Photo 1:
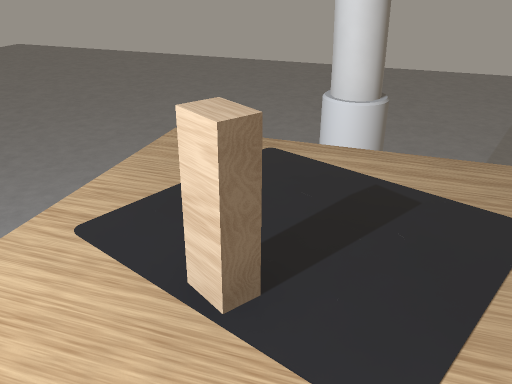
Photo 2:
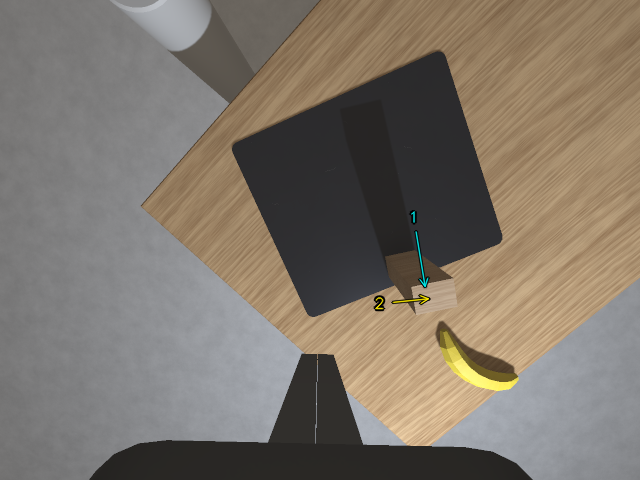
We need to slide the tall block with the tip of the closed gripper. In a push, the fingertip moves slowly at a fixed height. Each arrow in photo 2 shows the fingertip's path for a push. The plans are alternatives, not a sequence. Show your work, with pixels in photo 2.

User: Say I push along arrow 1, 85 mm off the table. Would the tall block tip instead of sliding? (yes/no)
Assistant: Center of mass: (415, 277)
Path: (416, 231) to (425, 286)
The push is 85 mm up, and the edge of the base is 14 mm past the center of mass.
Tipping takes table friction over about 0.2, and most tables have more.
Answer: yes

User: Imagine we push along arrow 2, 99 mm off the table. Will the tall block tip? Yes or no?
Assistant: Center of mass: (415, 277)
Path: (393, 302) to (428, 298)
The push is 99 mm up, and the edge of the base is 19 mm past the center of mass.
Tipping takes table friction over about 0.2, and most tables have more.
Answer: Yes
